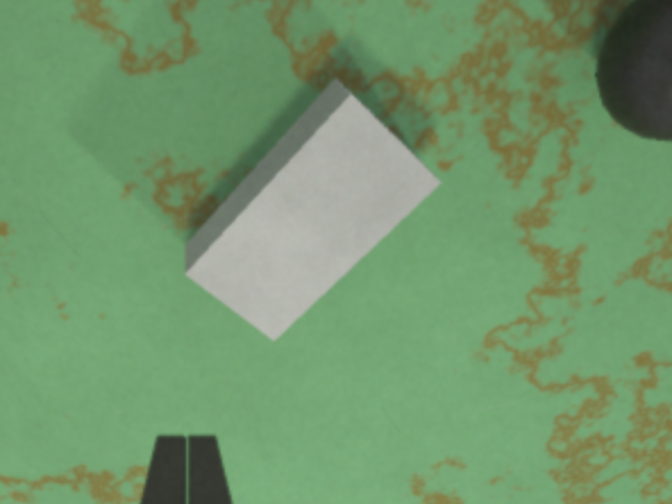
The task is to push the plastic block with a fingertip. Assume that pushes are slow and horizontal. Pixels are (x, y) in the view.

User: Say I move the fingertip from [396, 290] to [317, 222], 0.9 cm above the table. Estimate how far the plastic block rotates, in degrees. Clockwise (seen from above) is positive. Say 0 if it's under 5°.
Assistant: 0
